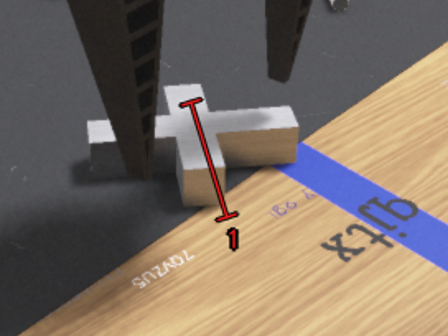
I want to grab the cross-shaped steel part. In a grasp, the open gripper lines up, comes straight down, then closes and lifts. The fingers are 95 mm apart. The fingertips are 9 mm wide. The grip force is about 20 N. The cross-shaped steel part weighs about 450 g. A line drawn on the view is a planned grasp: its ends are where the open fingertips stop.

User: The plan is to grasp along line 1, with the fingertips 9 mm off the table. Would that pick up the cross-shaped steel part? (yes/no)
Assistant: yes
